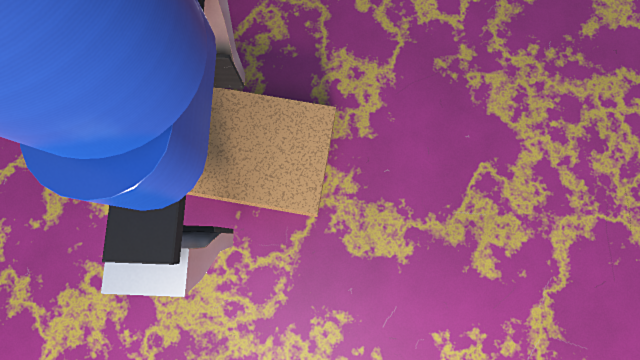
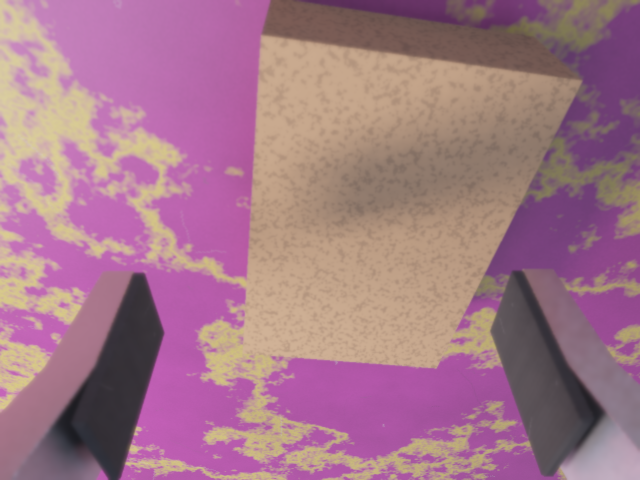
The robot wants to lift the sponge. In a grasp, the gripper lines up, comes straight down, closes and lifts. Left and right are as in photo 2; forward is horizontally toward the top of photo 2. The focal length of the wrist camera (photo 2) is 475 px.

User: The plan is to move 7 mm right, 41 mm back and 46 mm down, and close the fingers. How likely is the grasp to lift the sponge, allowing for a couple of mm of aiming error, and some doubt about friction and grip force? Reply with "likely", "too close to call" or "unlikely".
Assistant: likely

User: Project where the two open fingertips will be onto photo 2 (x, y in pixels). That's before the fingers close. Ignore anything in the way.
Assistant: [237, 284] and [450, 283]

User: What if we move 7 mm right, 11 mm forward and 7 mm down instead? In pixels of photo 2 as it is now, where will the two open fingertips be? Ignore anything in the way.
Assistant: [186, 242] and [535, 240]

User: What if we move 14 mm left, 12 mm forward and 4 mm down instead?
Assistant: [75, 248] and [438, 246]

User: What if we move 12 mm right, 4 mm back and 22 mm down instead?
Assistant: [229, 249] and [516, 248]
